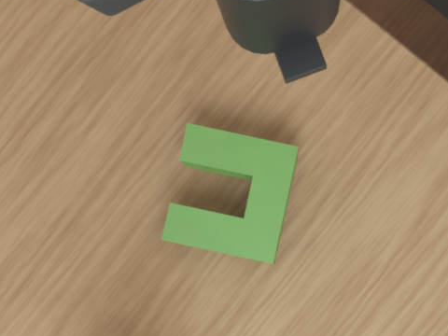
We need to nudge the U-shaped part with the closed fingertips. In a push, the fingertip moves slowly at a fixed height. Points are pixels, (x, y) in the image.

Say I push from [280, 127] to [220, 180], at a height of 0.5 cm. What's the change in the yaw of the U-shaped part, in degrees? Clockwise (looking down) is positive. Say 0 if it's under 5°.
-19
